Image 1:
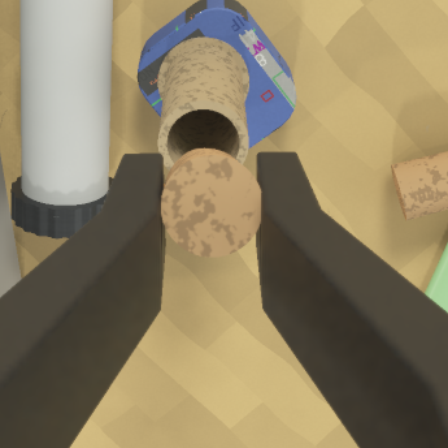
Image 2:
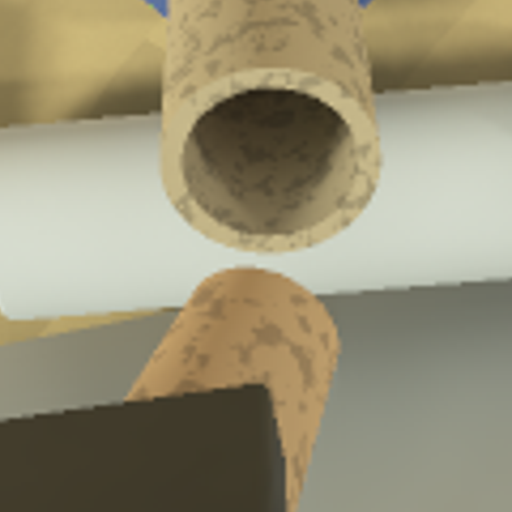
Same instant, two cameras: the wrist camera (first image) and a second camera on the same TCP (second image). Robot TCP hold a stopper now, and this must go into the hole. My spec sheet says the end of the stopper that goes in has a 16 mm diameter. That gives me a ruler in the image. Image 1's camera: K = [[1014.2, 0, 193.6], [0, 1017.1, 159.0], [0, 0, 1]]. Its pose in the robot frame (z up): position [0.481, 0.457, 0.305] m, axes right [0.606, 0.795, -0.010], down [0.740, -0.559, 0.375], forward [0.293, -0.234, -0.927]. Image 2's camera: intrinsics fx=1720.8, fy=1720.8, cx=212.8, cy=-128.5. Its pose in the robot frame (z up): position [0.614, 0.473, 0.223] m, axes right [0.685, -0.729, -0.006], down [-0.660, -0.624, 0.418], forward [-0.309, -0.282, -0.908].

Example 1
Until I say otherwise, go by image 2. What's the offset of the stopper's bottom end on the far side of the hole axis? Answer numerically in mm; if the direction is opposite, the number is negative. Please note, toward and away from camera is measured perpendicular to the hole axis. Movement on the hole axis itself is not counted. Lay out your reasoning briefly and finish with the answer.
Image 2: tip at (261, 332), hole at (270, 163)
Image 1: tip at (202, 179), hole at (203, 143)
Let g be the gap along the axis, d the offset away from image 2's camera, and s the offset to the right in image 2
s ≈ -1.3 mm
In image 2 it looks 13.7 mm out along the axis: 0.56 g + 0.83 d + 0.01 s = 13.7
In image 1 it looks -0.1 mm across the axis (right is positive): -0.99 d - 0.12 s = -0.1
Solving: g = 24.1 mm, d = 0.3 mm
So: 0.3

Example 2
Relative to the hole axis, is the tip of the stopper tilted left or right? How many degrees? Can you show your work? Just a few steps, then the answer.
Tip at (261, 332)
10 mm back along its center line: (225, 414)
If it were straight, that would be at (264, 417)
The difference has a component of 38.9 px left
At about 12.9 px/mm, that's 38.9 / 12.9 = 3.0 mm
Its rear end leans asin(3.0 / 10) = 17° that way, so its tip points right
So: right, 17°

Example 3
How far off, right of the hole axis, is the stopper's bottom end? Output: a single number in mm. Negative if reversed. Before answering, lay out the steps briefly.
Tip at (261, 332), hole at (270, 163)
Gap along the axis ≈ 24.0 mm
Pushed straight in, it lands at (256, 165)
Its miss has a component of 13.4 px left
Scale that way ≈ 10.49 px/mm
Offset = 13.4 / 10.49 = 1.3 mm
So: -1.3
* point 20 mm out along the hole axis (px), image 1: (203, 177)
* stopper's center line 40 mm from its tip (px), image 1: (210, 202)
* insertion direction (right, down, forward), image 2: [0.01, -0.42, 0.91]
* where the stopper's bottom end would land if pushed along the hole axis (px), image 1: (203, 138)
